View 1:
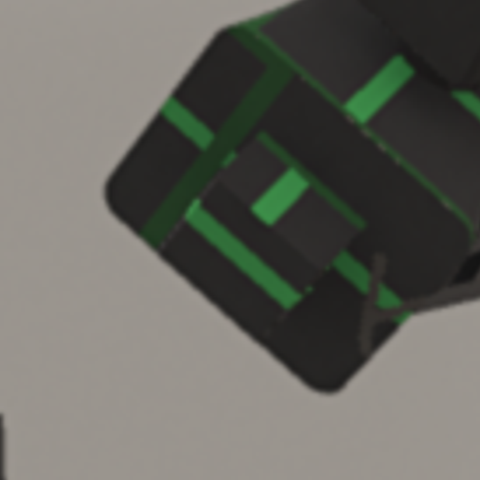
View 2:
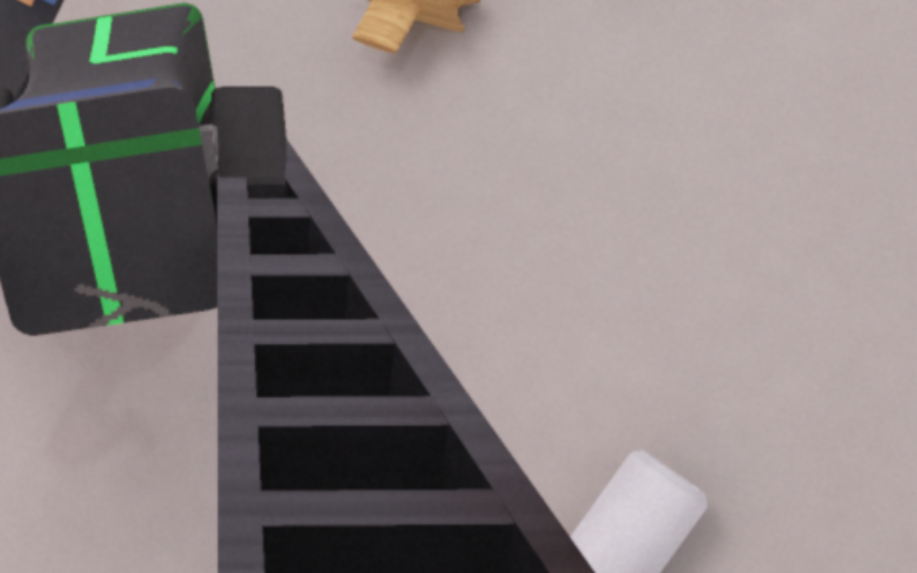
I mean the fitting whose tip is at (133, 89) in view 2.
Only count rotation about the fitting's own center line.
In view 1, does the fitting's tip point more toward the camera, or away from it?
Toward
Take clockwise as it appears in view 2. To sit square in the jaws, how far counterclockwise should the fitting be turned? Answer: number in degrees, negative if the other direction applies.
-9
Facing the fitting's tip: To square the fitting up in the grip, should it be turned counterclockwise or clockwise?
Counterclockwise
